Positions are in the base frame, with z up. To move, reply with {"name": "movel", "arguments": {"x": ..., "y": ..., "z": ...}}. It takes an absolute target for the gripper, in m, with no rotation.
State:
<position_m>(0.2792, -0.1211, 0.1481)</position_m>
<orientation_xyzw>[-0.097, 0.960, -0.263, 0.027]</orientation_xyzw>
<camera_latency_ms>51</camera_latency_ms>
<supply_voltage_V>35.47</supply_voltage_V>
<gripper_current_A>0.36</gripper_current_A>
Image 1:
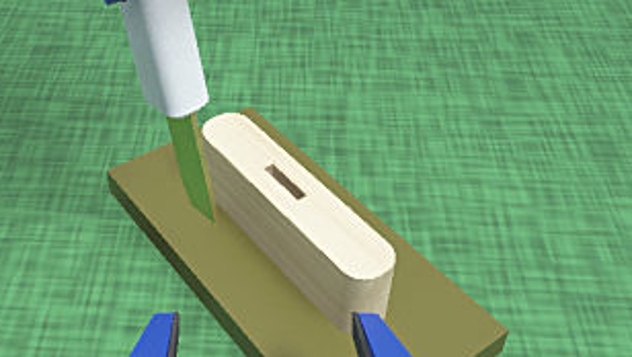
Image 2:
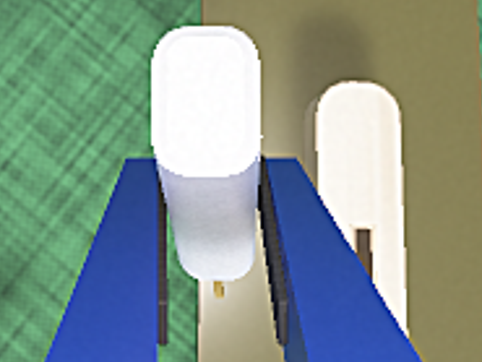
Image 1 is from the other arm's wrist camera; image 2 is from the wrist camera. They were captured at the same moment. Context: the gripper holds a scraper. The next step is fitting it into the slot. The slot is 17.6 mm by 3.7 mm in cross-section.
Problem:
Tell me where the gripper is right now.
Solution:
(0.2792, -0.1211, 0.1481)
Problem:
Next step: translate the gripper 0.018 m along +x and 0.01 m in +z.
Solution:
{"name": "movel", "arguments": {"x": 0.2972, "y": -0.1211, "z": 0.1581}}
